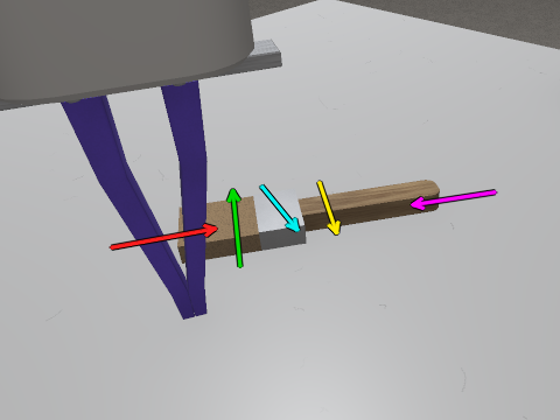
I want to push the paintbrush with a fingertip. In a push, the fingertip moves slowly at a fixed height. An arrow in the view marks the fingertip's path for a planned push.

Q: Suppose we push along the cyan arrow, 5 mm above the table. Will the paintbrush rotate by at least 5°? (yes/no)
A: yes
